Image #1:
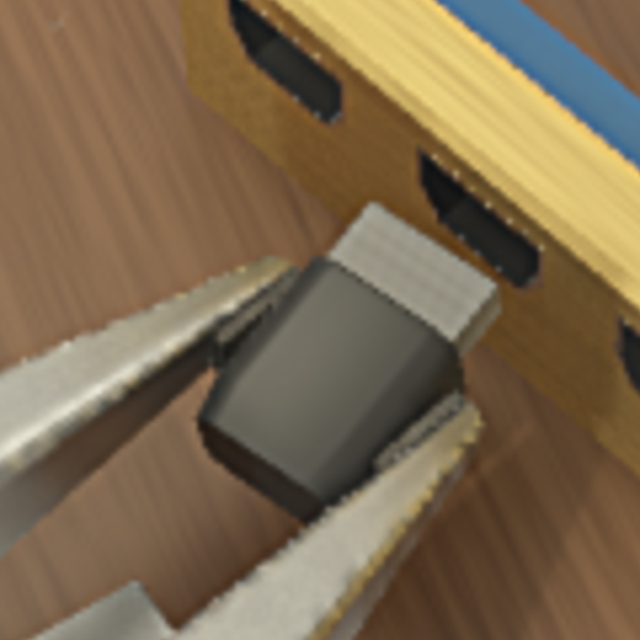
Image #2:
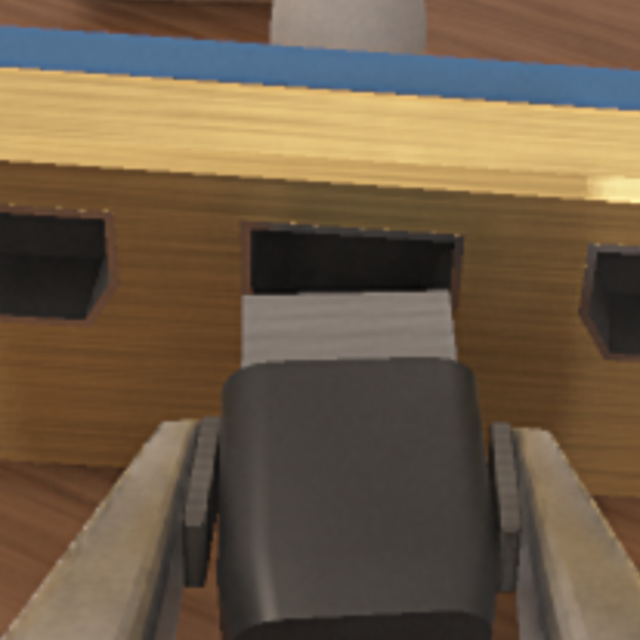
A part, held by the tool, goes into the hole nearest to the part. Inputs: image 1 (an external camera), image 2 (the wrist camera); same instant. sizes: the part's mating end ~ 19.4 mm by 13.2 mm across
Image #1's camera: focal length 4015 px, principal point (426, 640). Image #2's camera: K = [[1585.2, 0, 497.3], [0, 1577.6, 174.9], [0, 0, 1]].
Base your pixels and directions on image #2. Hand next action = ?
Tilt the part's back end 7° to the left and 5° nearer to the camera, pivoting on its tip. Then push it straight in.
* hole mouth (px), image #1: (479, 227)
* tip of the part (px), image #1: (438, 264)
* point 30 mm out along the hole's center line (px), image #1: (309, 380)
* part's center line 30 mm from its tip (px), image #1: (291, 446)
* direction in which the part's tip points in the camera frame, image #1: [0.60, -0.77, 0.22]
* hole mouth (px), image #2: (350, 287)
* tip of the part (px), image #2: (345, 337)
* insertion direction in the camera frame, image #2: [0.01, -0.61, 0.79]
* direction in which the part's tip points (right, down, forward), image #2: [-0.11, -0.69, 0.71]
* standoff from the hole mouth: 7.3 mm
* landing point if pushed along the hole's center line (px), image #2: (351, 287)
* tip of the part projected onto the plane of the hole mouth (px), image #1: (479, 227)
